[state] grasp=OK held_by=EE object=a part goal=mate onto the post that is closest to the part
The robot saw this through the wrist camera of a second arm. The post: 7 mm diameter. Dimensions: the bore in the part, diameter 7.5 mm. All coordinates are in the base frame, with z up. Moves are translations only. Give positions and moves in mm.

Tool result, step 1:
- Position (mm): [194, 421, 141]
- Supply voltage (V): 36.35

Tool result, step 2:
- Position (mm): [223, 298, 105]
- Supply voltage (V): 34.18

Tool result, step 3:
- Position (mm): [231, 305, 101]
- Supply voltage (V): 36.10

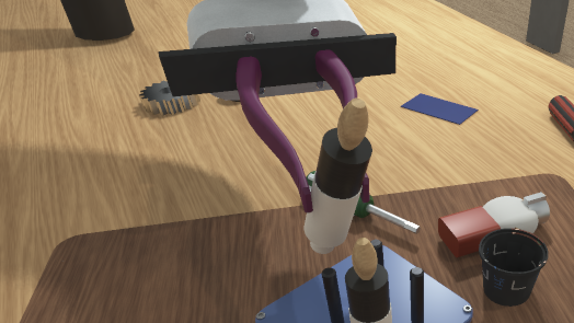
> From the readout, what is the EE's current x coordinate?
231 mm

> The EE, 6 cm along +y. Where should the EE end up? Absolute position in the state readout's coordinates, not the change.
[231, 365, 101]

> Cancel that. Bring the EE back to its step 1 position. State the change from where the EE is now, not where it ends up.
[-37, 116, 40]

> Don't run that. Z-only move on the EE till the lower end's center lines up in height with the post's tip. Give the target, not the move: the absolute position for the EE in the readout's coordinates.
[231, 305, 88]
